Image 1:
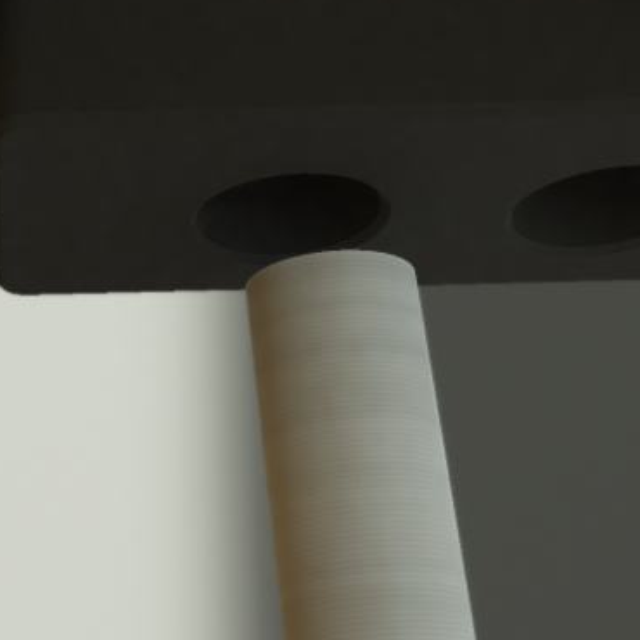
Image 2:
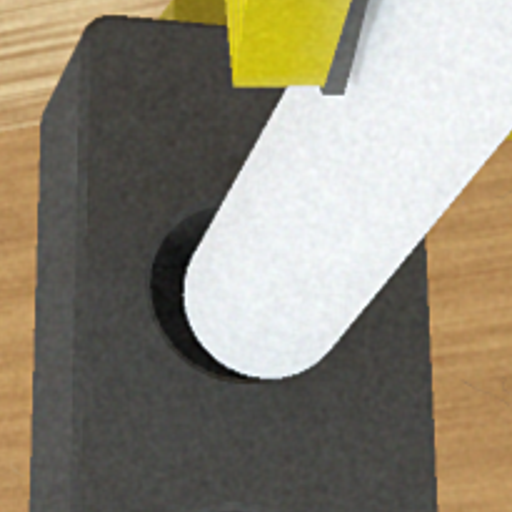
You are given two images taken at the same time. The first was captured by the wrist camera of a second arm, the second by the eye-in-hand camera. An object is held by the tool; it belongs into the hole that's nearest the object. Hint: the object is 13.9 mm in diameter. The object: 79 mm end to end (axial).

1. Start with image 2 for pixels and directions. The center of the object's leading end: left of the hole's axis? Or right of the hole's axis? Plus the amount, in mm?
Right, 0.6 mm
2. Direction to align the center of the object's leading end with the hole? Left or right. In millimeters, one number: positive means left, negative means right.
+0.6
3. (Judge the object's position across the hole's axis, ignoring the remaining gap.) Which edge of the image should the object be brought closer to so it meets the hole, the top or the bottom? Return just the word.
top
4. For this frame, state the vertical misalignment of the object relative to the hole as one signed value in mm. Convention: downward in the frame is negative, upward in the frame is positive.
-2.5 mm
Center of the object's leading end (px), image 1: [329, 282]
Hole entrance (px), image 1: [289, 221]
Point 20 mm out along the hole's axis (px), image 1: [320, 451]
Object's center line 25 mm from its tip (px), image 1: [372, 597]
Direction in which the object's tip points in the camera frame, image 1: [-0.04, -0.86, 0.50]
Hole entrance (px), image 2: [238, 288]
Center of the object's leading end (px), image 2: [264, 297]
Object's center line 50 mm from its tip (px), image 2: [411, 81]
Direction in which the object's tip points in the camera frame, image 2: [-0.11, 0.42, 0.90]
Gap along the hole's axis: 6.0 mm
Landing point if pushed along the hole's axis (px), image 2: [246, 317]
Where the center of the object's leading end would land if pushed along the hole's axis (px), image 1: [320, 217]
